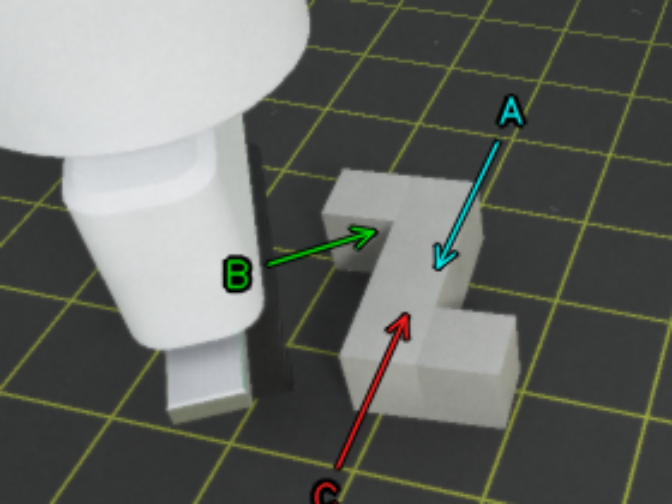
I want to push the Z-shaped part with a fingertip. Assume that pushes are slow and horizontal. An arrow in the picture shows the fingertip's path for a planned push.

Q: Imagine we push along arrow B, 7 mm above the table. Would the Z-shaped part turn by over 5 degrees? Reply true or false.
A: true

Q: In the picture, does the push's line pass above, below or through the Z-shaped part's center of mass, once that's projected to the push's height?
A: Above it

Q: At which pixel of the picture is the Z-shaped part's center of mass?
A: (419, 290)
